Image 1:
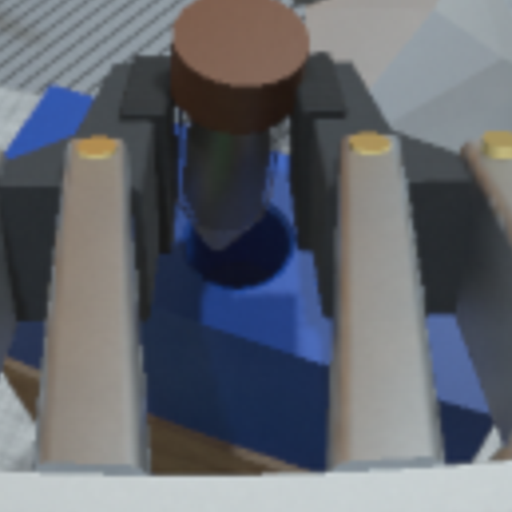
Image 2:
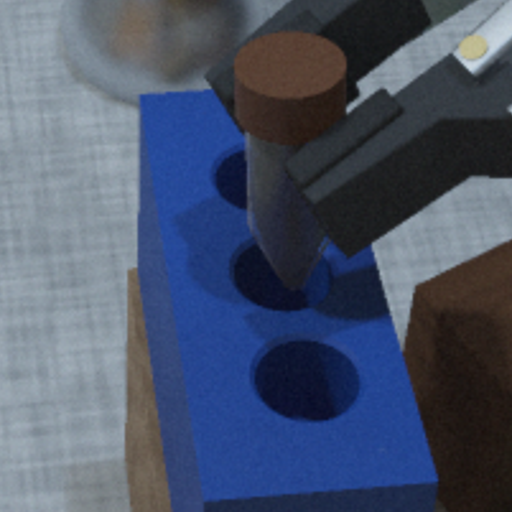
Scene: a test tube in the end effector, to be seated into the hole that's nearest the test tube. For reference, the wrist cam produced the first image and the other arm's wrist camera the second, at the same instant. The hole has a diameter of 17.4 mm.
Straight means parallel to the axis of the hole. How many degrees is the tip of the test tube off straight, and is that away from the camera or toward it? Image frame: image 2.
3°, toward the camera

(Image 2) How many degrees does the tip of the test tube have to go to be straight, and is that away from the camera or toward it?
3°, away from the camera

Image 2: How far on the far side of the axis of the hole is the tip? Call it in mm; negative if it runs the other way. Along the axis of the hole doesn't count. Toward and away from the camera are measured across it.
-2.9

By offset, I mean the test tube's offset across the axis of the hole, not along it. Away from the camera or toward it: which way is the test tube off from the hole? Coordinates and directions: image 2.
toward

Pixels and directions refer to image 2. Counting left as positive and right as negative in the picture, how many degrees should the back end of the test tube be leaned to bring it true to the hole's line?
-4°

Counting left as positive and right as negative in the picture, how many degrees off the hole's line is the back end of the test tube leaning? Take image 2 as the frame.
4°
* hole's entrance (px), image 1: (238, 241)
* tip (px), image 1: (217, 240)
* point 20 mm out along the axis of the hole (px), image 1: (237, 169)
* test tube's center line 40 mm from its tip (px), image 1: (236, 72)
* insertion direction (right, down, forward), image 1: [0.00, 0.68, 0.73]
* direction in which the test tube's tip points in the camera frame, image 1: [-0.09, 0.69, 0.71]
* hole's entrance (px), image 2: (283, 270)
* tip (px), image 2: (294, 282)
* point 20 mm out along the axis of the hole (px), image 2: (289, 187)
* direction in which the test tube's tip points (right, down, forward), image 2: [0.06, 0.84, 0.54]
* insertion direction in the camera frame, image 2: [0.00, 0.80, 0.60]
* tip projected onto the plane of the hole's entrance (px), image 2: (294, 283)
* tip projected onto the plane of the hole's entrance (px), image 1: (217, 241)
